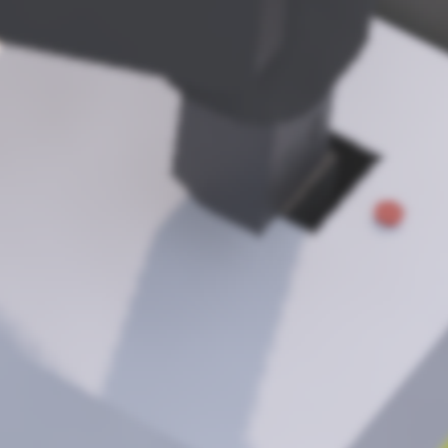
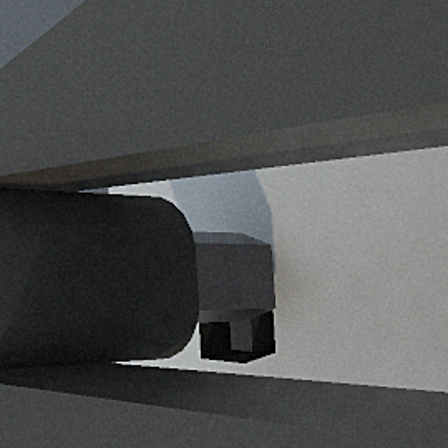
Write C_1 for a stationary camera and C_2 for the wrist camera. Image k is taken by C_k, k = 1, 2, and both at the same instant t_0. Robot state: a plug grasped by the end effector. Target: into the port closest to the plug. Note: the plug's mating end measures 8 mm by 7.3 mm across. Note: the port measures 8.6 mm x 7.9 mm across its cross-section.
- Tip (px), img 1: (242, 174)
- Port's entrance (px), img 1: (297, 168)
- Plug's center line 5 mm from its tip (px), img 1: (250, 121)
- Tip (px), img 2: (239, 276)
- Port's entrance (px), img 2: (234, 316)
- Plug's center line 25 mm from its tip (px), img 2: (30, 277)
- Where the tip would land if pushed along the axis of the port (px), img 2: (249, 276)
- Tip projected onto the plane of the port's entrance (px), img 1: (240, 192)

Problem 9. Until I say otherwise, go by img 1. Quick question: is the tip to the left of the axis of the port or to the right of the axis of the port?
Left

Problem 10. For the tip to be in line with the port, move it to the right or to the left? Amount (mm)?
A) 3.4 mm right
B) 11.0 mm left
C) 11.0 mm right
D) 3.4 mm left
A

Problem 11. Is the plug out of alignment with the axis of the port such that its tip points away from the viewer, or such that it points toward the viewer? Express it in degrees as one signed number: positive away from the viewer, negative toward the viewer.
2

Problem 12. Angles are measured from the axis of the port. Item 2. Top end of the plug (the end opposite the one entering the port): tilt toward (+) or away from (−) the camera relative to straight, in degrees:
2°

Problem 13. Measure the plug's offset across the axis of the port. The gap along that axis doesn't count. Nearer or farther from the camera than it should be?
nearer
